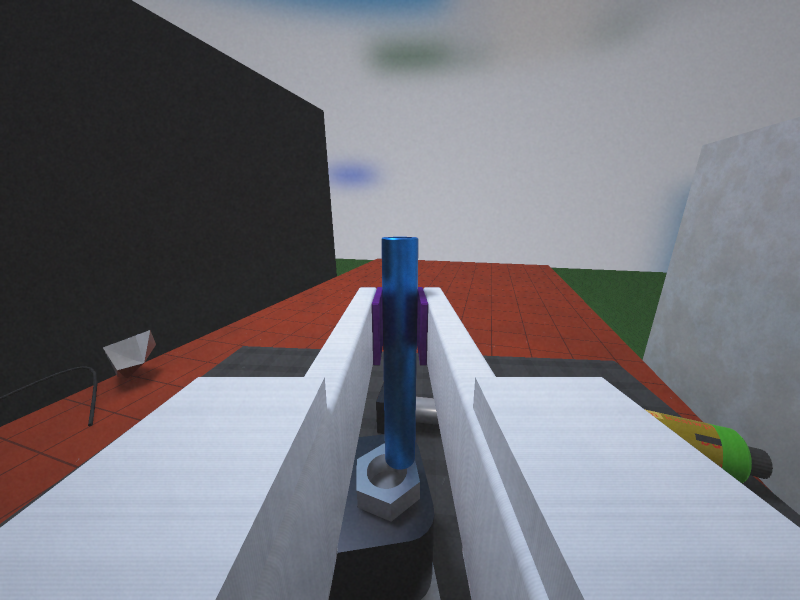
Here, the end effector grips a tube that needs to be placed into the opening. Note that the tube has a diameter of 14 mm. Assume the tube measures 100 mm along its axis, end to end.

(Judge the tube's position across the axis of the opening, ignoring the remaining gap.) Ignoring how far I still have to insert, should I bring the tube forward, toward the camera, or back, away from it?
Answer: I should bring it forward.

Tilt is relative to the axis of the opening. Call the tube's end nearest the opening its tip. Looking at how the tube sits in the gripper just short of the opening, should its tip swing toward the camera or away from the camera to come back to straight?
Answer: Its tip should swing 3° away from the camera.

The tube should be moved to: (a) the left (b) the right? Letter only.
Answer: a
